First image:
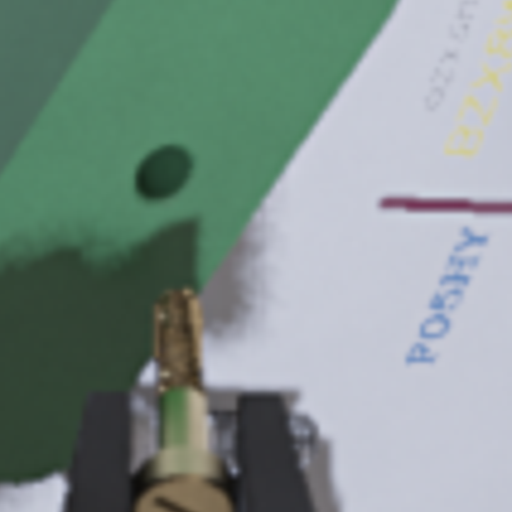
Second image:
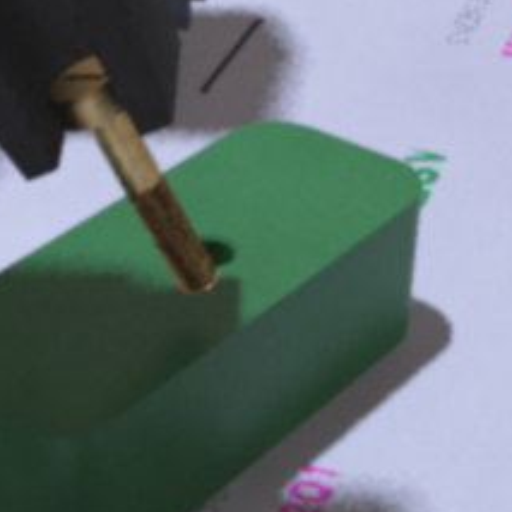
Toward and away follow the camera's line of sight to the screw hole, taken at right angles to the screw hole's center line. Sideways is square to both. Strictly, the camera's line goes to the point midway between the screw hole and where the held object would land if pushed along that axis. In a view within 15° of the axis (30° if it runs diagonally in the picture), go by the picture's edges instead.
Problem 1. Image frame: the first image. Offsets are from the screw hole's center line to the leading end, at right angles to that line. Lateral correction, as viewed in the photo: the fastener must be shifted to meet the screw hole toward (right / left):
Right
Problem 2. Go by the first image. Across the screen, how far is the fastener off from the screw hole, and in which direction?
7.7 mm to the left
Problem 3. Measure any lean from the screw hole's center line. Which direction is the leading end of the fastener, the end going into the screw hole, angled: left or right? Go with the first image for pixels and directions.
right
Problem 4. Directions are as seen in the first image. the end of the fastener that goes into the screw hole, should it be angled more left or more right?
left
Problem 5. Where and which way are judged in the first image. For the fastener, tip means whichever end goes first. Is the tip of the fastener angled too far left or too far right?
Too far right
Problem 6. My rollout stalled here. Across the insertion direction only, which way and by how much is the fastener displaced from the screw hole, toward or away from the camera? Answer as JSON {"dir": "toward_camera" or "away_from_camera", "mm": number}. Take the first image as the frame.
{"dir": "away_from_camera", "mm": 11.3}
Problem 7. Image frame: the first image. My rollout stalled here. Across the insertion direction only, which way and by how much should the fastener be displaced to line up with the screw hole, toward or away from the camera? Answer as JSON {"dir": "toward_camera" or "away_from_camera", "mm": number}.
{"dir": "toward_camera", "mm": 11.3}
